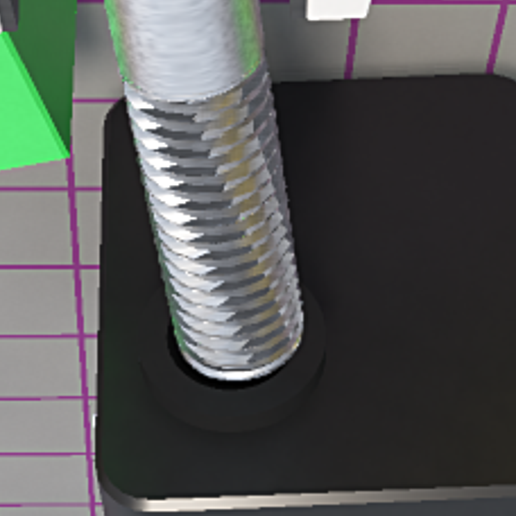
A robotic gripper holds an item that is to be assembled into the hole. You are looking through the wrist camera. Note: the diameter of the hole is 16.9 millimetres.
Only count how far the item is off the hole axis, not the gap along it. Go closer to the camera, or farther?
Farther.

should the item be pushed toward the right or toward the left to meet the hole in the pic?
toward the left

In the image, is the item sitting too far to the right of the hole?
Yes

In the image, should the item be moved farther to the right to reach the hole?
No

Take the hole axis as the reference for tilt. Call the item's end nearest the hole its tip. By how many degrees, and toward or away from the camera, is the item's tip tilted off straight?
8.5 degrees, toward the camera.

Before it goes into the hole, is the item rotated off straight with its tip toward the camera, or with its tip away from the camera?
It's rotated with its tip toward the camera.

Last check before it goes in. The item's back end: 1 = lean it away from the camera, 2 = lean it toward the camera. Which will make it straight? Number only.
2

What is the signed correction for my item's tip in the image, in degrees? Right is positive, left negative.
-4.8°

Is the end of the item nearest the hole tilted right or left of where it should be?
right

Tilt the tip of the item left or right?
Left
